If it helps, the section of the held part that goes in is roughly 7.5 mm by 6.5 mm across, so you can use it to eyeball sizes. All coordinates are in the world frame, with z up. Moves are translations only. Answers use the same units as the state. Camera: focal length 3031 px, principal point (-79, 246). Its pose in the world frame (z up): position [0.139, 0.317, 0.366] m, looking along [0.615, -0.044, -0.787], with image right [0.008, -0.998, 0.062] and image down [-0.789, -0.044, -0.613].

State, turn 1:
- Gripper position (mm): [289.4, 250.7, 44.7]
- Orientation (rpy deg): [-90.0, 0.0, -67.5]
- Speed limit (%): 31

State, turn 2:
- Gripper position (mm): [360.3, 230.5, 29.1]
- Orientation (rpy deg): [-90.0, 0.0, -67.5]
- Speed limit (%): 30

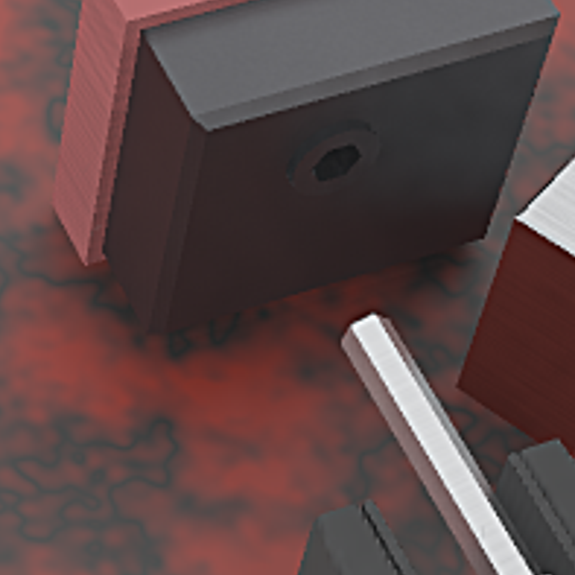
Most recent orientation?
[-90.0, 0.0, -67.5]

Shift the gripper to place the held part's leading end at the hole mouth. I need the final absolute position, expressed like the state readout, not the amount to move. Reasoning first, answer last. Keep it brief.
Now at [360.3, 230.5, 29.1]
Move by [22.2, 3.6, 9.3]
x: 360.3 + 22.2 = 382.5
y: 230.5 + 3.6 = 234.1
z: 29.1 + 9.3 = 38.4
Answer: [382.5, 234.1, 38.4]
